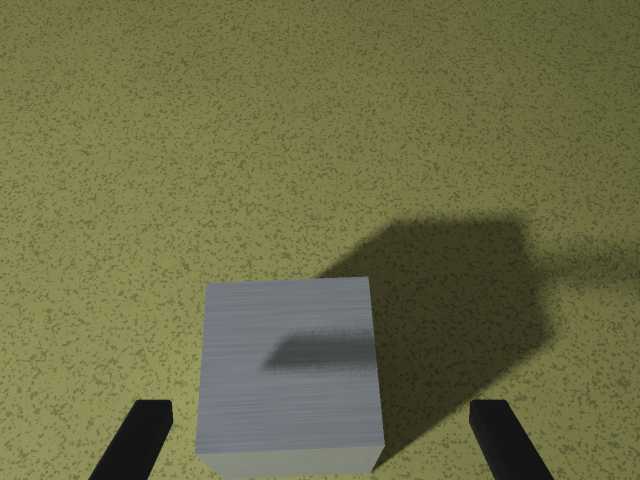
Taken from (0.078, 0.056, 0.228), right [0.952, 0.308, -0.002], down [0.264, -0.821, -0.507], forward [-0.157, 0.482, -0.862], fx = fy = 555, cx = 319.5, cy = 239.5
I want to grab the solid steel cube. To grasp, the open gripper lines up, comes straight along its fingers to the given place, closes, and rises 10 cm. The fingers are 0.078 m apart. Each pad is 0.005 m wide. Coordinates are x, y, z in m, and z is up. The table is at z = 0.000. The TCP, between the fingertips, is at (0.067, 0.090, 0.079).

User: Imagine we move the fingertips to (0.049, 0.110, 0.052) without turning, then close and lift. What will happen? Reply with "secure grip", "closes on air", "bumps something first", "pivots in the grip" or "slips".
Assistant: secure grip

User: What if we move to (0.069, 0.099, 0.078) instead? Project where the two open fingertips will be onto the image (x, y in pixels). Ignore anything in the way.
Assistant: (196, 383) and (482, 383)

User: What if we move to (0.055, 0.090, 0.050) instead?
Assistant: (160, 422) and (410, 422)
